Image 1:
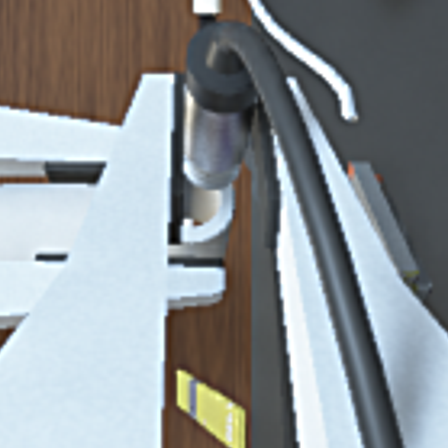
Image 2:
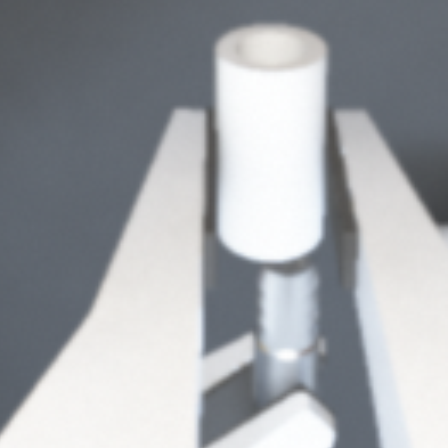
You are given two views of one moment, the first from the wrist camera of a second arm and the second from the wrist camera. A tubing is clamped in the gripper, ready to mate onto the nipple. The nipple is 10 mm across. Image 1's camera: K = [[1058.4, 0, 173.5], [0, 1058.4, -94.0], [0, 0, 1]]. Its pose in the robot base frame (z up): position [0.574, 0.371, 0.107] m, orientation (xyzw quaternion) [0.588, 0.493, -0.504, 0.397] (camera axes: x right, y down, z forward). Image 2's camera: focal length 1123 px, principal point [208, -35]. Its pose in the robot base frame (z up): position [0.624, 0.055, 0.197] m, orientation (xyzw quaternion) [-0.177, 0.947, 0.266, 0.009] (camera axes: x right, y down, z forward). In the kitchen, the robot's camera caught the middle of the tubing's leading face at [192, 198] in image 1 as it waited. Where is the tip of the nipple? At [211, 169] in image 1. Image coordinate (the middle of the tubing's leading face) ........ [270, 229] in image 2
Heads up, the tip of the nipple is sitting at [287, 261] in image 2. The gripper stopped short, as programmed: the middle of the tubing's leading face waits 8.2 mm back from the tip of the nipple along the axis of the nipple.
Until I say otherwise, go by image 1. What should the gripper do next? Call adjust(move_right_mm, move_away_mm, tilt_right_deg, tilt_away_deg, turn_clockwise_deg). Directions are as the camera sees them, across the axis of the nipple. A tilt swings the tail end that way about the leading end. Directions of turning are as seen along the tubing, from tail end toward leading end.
adjust(2.8, 3.2, 0, 0, 0)

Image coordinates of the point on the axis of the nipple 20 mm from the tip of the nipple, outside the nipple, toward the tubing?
[207, 203]

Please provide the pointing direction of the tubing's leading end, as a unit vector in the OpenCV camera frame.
[0.01, -0.54, -0.84]

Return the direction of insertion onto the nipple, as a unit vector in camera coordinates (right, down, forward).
[0.01, -0.54, -0.84]

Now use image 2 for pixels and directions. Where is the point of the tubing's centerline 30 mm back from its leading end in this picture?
[271, 55]

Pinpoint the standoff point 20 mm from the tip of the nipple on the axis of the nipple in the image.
[288, 152]

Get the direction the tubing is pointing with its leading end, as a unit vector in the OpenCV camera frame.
[0.02, 0.93, 0.37]

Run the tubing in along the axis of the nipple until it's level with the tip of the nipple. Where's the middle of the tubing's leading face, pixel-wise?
[270, 273]

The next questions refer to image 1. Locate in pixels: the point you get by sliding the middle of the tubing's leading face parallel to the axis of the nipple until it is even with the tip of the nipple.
[194, 184]

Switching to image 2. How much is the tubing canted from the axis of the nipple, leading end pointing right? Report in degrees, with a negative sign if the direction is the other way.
0
